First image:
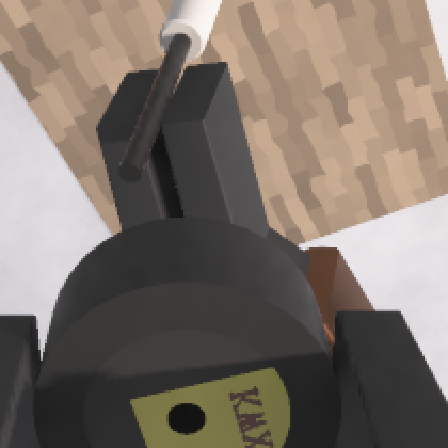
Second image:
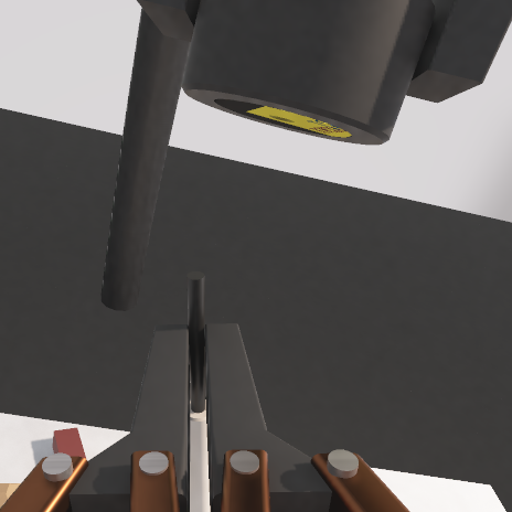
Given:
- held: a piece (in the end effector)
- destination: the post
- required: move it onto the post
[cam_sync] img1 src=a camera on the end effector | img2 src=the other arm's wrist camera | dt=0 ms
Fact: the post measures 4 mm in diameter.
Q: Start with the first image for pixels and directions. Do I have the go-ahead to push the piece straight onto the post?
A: Not yet. Tilt the piece's tail end 7° left and 20° to the far side, pivoting on its leading end. Move the piece 16.2 mm left and 4.0 mm to the far side. Then slide it straight on.
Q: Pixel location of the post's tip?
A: (129, 173)
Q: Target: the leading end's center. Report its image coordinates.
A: (185, 338)
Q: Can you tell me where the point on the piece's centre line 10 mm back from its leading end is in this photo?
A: (186, 377)
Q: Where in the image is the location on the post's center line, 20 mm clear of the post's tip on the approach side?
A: (97, 254)
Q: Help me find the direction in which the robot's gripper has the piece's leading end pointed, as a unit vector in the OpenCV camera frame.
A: [0.03, -0.50, 0.87]
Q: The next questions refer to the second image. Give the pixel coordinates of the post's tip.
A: (195, 275)
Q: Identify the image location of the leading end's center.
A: (281, 119)
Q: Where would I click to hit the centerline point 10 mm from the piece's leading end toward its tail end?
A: (299, 58)
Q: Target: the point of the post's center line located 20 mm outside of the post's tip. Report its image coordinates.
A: (194, 189)
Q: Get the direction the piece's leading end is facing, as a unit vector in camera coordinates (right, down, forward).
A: [-0.24, 0.91, 0.33]
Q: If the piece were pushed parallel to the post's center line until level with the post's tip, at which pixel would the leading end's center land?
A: (269, 282)
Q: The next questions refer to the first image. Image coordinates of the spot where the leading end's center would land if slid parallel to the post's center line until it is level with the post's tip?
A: (228, 187)
